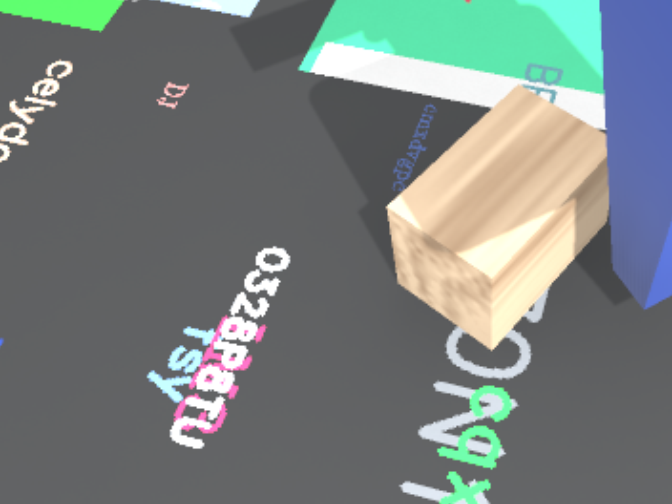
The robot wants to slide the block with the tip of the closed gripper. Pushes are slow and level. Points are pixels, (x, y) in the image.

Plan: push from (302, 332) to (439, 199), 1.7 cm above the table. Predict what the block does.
It slides, and turns clockwise by about 25° (seen from above).
